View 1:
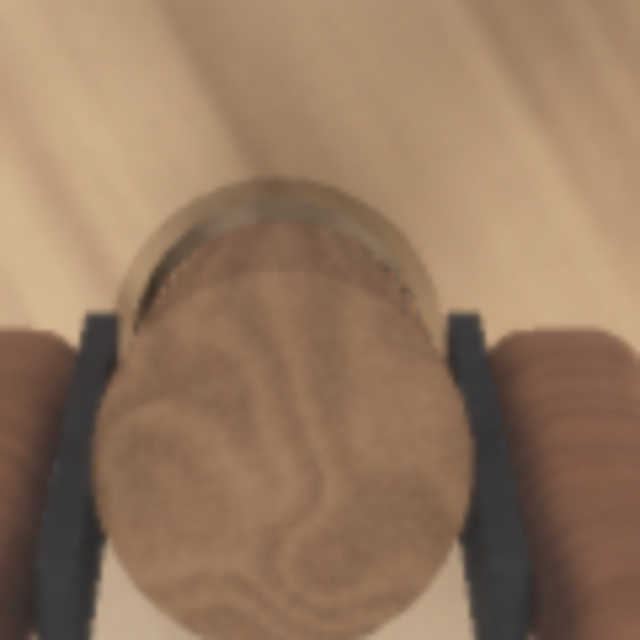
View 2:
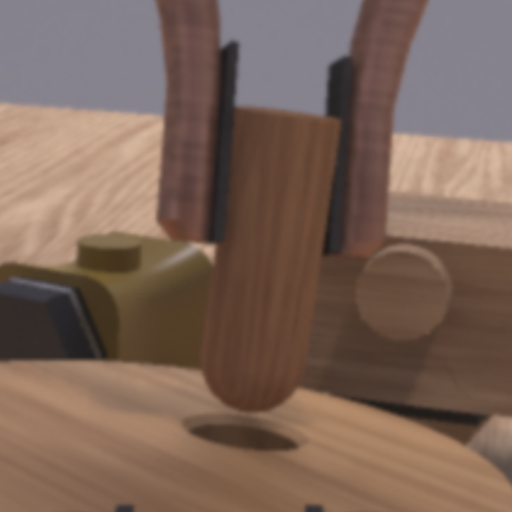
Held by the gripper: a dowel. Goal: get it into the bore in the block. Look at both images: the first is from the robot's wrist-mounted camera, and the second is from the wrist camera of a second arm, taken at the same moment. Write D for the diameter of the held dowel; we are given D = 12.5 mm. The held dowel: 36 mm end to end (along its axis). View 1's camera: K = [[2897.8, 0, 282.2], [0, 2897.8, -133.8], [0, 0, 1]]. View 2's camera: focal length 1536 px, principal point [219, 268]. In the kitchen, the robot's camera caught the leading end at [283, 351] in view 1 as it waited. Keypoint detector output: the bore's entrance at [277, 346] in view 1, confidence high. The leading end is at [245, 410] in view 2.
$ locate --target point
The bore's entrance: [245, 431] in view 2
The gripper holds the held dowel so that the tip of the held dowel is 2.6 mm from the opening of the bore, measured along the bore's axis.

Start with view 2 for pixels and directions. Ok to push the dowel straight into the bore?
Yes. It's lined up and straight, so push it straight in.
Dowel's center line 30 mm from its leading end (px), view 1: [282, 440]
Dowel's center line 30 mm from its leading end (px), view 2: [280, 160]
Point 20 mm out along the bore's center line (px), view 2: [268, 267]
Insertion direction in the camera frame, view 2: [-0.13, 0.98, 0.16]
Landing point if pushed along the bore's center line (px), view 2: [242, 431]
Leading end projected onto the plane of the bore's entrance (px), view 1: [283, 345]
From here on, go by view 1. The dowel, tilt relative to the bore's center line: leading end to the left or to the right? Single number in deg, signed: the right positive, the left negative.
0
